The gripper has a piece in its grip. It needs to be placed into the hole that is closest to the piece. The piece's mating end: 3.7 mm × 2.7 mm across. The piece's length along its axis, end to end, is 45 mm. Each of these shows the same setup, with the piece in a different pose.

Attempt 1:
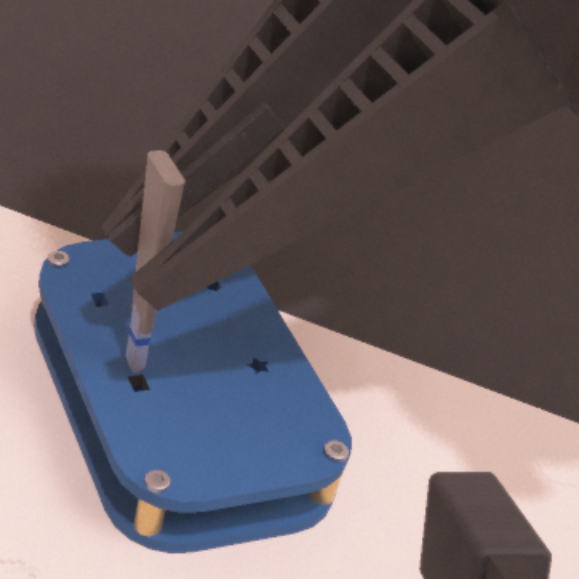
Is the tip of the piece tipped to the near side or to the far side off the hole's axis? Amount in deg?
3 deg to the near side
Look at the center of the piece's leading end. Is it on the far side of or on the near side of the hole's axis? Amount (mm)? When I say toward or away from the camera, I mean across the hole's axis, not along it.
3 mm to the far side

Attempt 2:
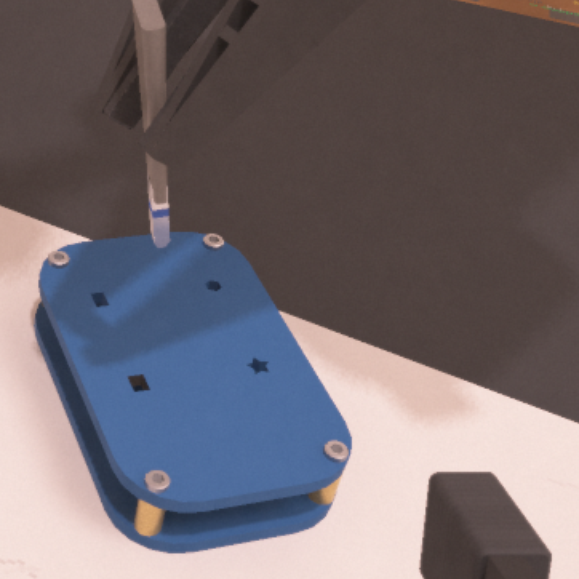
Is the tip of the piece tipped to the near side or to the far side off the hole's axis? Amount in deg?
3 deg to the far side
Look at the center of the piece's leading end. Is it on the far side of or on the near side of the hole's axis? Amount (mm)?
1 mm to the far side

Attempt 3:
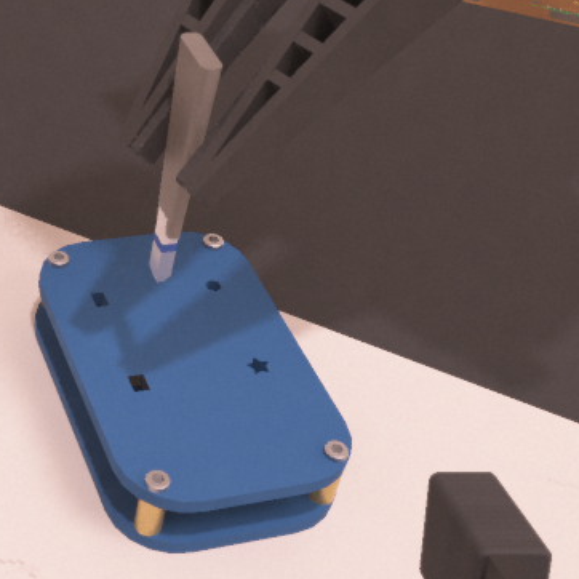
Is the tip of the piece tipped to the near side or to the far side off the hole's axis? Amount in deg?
0 deg
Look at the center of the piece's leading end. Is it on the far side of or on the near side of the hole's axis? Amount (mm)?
0 mm

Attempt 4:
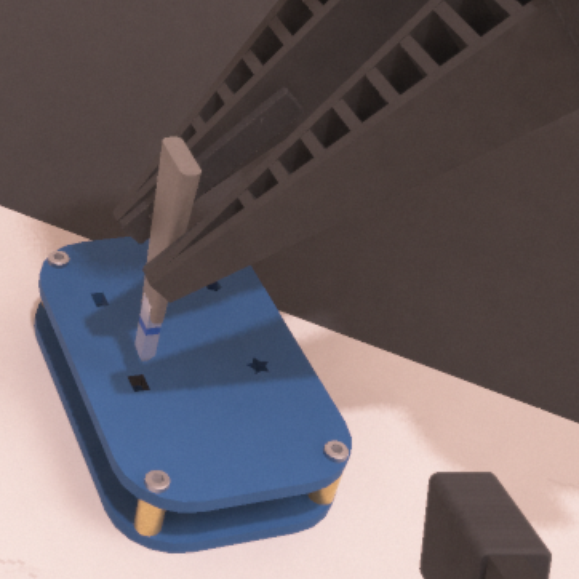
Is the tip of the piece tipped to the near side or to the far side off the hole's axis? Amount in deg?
0 deg
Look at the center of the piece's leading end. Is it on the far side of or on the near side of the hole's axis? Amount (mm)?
0 mm

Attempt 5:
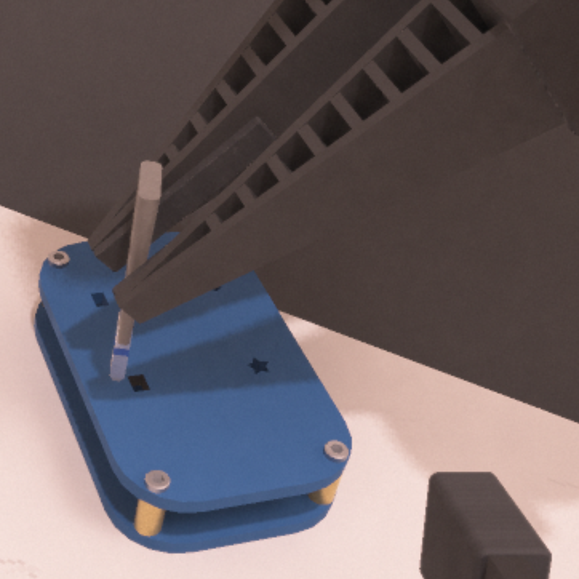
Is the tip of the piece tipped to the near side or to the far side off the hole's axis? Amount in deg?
0 deg
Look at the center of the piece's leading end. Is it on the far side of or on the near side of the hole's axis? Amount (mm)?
2 mm to the near side

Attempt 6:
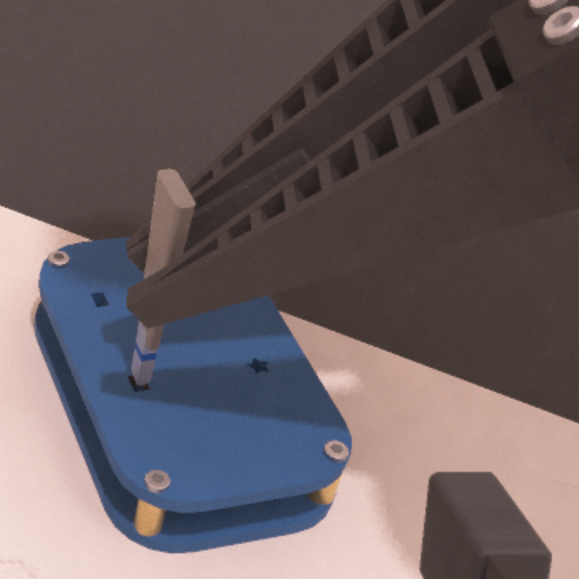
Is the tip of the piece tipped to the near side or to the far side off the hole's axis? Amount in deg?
0 deg
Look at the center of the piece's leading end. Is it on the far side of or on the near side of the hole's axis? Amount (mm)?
0 mm

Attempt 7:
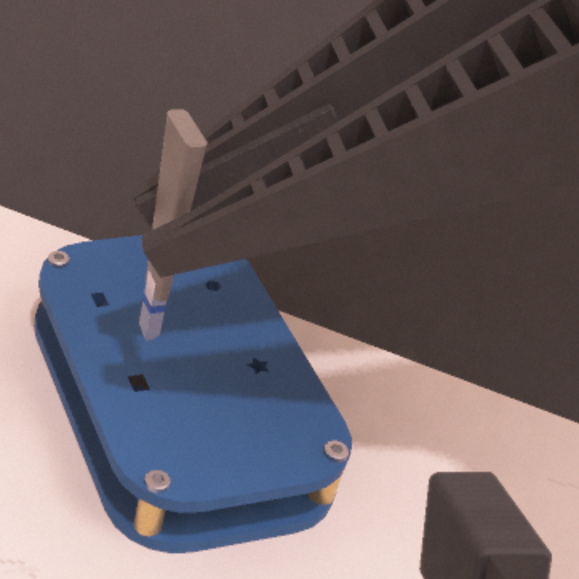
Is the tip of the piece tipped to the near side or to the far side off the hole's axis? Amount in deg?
0 deg

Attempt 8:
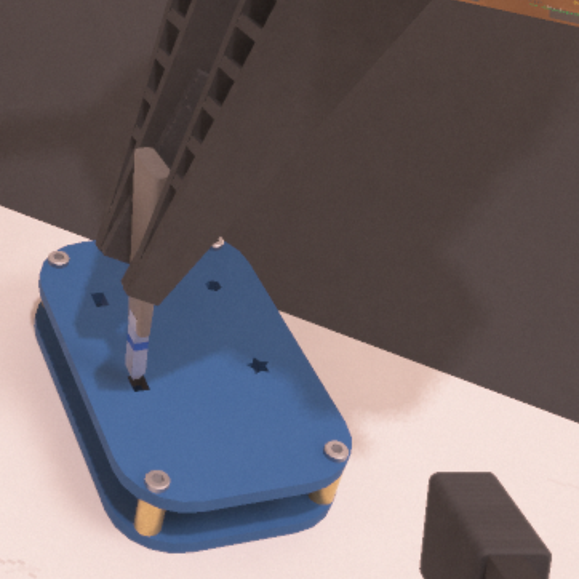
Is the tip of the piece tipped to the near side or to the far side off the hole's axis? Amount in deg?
6 deg to the near side
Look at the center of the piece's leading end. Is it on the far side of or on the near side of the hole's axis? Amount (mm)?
0 mm
